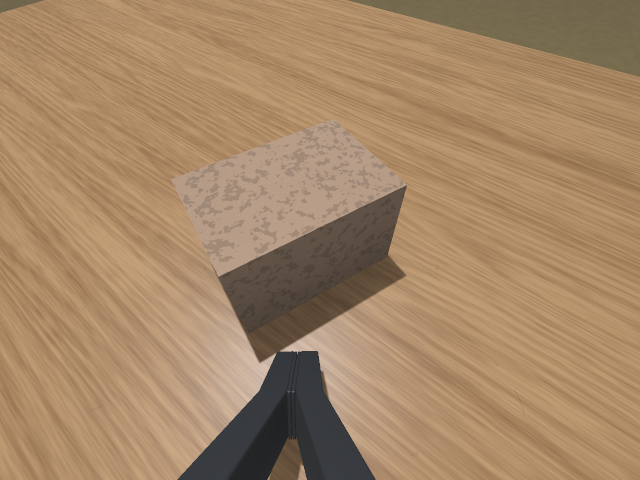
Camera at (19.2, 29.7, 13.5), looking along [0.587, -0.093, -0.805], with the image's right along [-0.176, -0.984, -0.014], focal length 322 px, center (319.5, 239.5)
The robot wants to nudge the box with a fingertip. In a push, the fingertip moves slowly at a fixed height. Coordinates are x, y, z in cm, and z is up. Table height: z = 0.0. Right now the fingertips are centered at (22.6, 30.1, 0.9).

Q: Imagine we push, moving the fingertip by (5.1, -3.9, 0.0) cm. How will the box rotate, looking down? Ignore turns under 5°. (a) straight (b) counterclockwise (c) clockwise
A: b

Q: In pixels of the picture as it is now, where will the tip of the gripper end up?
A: (363, 245)

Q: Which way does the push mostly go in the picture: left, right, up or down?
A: up

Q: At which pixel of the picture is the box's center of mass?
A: (292, 222)

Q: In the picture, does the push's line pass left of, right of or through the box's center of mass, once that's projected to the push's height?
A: Right of it

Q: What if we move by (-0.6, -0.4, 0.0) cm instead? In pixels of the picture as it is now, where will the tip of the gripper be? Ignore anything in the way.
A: (311, 386)

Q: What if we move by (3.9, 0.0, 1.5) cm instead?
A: (282, 263)
